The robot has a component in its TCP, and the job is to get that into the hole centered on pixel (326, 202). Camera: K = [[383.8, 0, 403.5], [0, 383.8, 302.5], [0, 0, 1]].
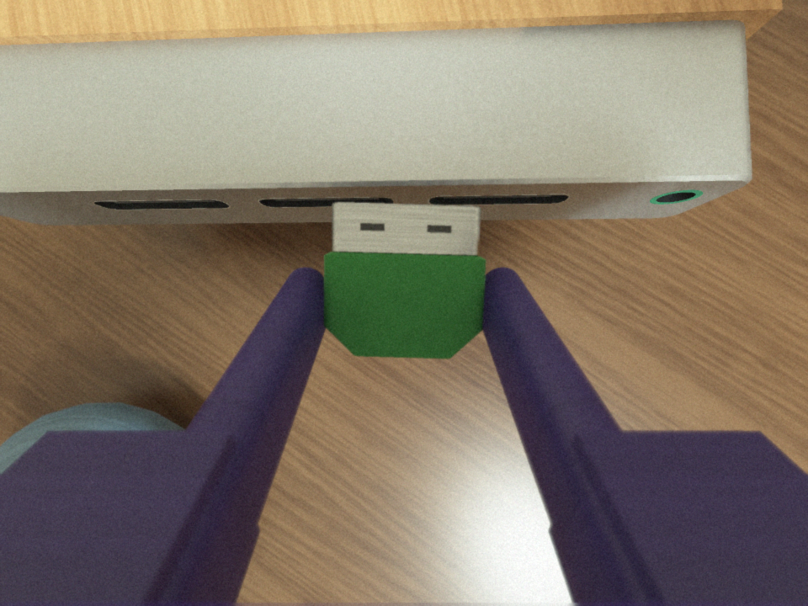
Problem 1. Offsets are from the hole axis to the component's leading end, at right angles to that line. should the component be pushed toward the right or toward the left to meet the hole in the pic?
toward the left
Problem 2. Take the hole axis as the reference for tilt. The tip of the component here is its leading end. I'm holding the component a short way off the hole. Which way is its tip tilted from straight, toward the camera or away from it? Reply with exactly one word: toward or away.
toward
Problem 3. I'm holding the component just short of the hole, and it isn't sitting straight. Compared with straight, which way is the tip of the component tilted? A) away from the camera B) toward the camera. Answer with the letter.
B
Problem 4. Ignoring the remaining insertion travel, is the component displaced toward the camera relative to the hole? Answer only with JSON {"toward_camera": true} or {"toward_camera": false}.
{"toward_camera": true}
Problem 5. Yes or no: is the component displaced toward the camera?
Yes
